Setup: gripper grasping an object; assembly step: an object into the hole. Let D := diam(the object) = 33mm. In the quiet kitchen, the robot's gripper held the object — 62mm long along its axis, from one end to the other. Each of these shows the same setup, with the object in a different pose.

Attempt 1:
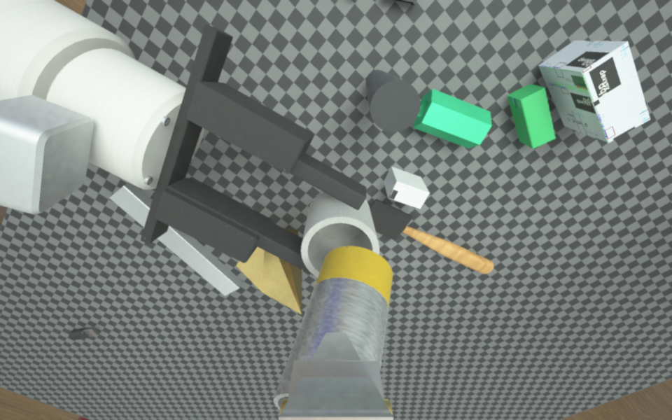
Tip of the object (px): (357, 270)

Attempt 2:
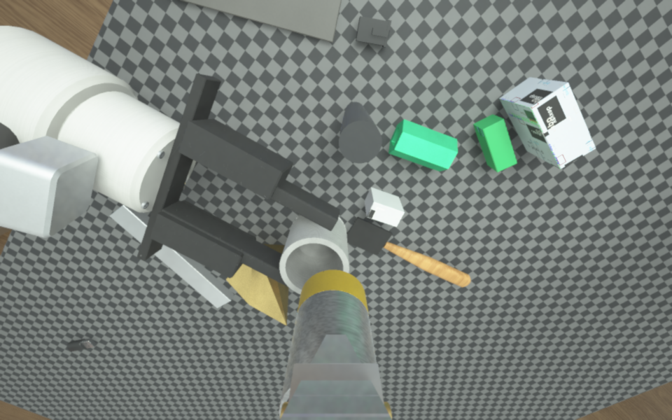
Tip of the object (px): (333, 298)

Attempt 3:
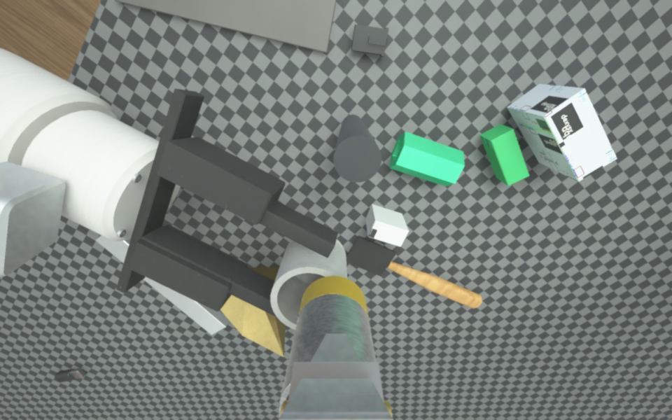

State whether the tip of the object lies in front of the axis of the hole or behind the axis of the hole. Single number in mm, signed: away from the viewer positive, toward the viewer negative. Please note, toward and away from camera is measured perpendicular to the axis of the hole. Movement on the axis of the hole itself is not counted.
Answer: -1.5
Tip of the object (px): (333, 304)

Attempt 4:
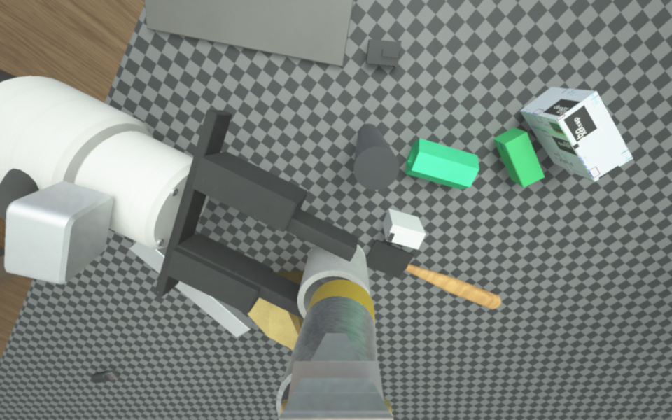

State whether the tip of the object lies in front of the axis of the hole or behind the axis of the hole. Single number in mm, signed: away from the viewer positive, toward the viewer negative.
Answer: -5.0
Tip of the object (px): (341, 309)

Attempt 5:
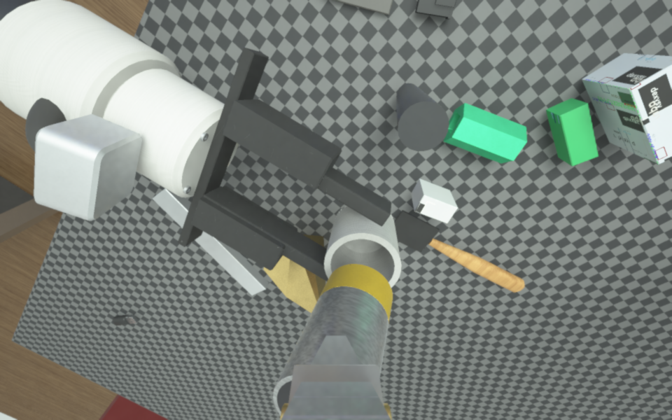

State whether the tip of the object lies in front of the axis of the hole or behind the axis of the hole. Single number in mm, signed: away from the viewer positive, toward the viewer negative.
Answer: 4.8
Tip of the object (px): (359, 291)

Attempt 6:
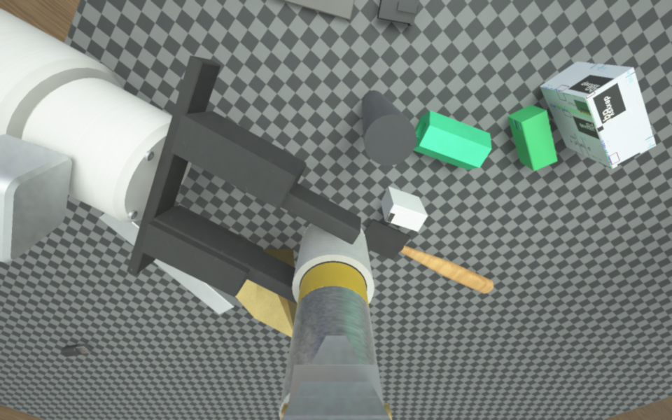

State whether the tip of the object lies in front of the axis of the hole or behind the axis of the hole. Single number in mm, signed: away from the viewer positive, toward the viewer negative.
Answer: 0.0
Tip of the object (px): (333, 289)

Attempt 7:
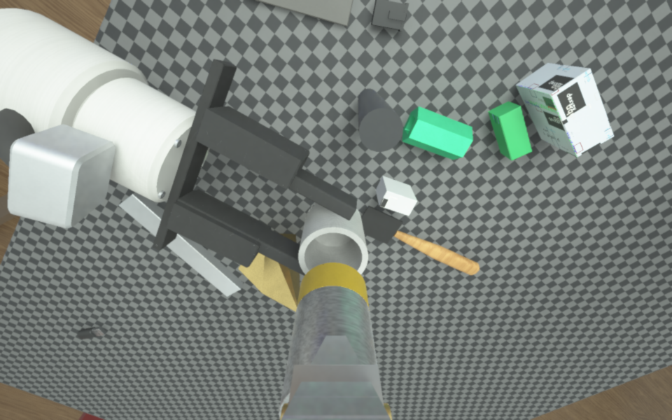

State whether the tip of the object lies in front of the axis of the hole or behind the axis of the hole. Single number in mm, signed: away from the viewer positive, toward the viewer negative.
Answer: 0.0
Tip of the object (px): (333, 289)

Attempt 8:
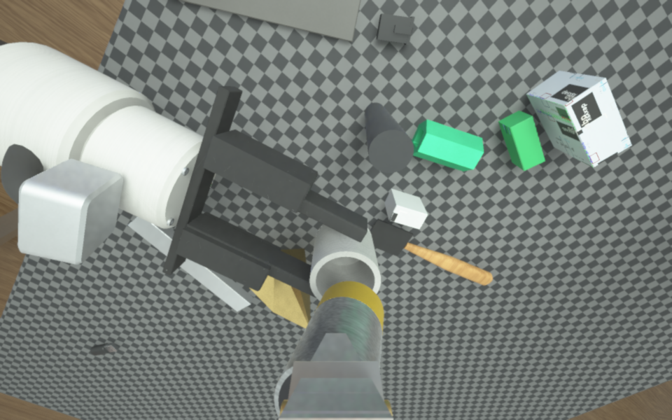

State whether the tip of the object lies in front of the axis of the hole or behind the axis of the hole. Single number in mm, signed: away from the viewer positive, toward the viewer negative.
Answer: 1.8
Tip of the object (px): (351, 311)
